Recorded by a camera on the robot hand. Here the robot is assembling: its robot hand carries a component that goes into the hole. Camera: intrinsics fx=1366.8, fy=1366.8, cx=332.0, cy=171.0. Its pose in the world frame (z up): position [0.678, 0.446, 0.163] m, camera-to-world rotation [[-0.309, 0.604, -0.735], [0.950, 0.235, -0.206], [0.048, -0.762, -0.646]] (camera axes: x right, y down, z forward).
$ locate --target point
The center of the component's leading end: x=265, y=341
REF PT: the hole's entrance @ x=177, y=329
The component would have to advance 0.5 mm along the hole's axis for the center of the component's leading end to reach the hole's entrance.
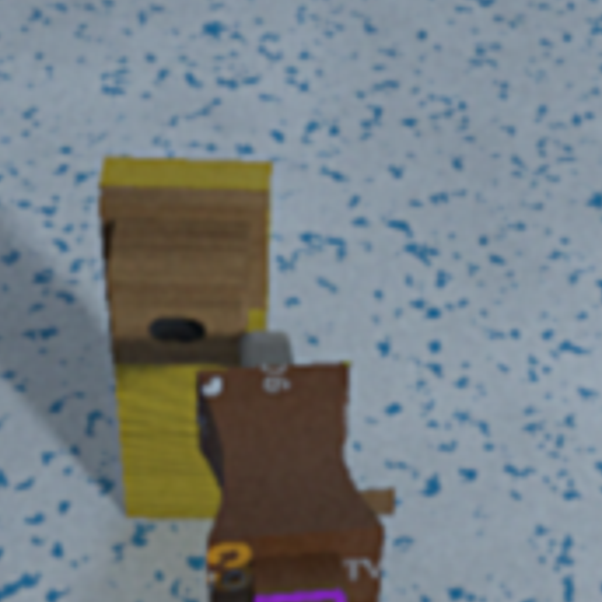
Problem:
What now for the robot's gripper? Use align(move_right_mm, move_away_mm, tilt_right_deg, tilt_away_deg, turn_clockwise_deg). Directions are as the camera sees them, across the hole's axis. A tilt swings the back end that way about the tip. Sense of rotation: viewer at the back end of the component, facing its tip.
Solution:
align(-9.5, -0.3, -6, 7, 1)

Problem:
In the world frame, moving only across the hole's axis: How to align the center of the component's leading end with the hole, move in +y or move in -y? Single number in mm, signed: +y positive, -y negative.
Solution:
-9.0

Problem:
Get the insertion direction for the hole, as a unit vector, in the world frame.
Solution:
[-0.95, -0.32, 0.00]

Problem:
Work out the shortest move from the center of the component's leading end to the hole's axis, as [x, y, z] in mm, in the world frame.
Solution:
[3.0, -9.0, 0.9]

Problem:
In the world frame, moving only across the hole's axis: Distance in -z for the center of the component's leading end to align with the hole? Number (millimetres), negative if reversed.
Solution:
-0.9

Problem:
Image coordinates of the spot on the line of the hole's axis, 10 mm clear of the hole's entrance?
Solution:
x=169, y=401

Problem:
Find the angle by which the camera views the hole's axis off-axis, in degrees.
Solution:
47.2°

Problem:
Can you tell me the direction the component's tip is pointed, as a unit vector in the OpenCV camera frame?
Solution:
[-0.13, -0.55, 0.83]

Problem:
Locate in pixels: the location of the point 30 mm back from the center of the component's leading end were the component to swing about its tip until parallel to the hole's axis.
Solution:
x=255, y=584

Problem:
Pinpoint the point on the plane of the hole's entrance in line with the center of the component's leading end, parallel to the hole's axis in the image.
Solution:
x=265, y=337

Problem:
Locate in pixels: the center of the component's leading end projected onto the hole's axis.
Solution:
x=176, y=333
